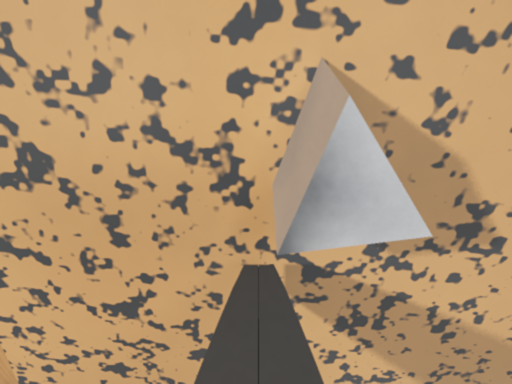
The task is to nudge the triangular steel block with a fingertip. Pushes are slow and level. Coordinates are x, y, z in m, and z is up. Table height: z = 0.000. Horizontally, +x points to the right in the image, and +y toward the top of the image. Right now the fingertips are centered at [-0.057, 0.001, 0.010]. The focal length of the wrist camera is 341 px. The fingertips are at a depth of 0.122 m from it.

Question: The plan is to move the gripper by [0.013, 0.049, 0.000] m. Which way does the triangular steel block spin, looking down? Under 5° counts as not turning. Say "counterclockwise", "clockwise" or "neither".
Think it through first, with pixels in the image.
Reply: The push goes from [259, 277] to [306, 153].
In the image, it goes mostly up.
The center of mass is at [337, 168]. Projected to the push's height, it's at [332, 156].
The push's line passes left of the center of mass.
Pushing up, left of the center of mass, turns it clockwise.
Answer: clockwise

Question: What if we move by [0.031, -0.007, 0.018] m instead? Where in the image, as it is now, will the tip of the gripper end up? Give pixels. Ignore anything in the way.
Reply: [353, 334]

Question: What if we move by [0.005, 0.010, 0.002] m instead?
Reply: [275, 260]

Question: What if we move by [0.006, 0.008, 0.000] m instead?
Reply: [276, 261]
